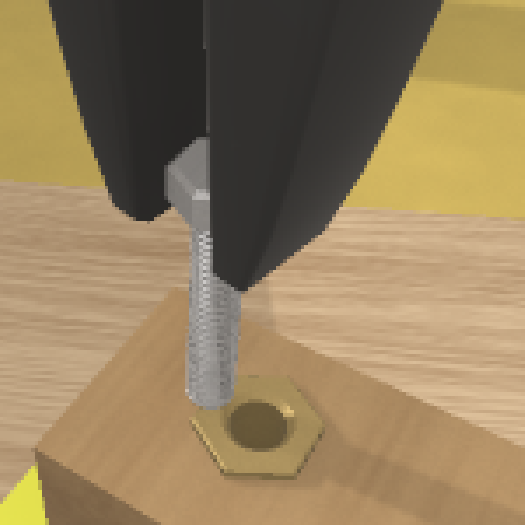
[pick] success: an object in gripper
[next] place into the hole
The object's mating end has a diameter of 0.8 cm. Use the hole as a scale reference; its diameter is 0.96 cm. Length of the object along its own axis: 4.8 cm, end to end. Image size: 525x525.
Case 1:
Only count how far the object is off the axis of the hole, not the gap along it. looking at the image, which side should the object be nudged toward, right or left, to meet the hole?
right
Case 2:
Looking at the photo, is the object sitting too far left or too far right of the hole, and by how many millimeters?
Too far left, 8.2 mm
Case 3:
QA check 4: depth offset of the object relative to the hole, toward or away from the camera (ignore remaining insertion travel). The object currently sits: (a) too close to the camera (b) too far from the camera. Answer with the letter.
b
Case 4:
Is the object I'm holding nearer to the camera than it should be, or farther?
It's farther than it should be.
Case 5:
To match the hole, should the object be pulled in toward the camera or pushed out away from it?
Pulled in
